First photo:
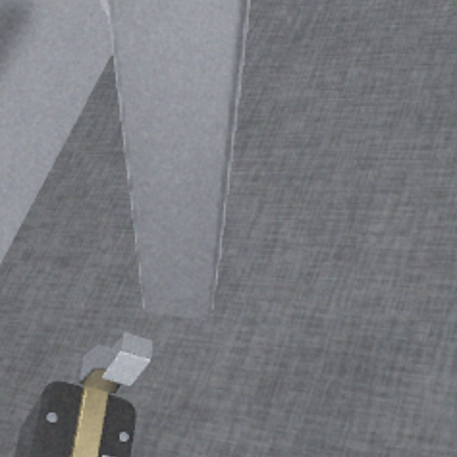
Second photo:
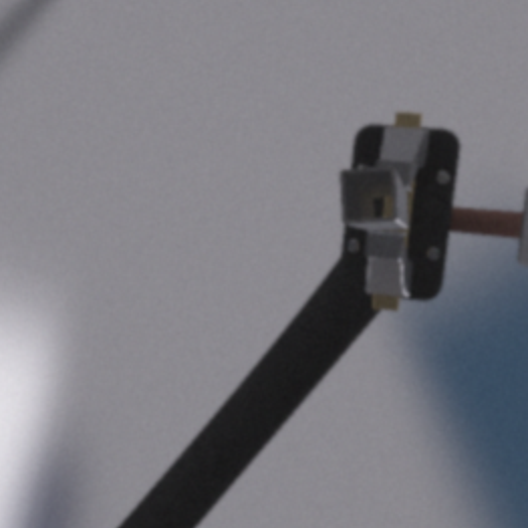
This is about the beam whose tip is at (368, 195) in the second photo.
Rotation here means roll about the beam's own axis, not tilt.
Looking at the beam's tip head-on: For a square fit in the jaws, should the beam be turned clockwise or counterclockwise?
Clockwise
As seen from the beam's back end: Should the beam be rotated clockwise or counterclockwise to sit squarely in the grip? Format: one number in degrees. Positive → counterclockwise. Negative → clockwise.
9
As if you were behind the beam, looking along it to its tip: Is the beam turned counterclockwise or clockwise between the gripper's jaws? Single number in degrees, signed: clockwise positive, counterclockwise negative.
9
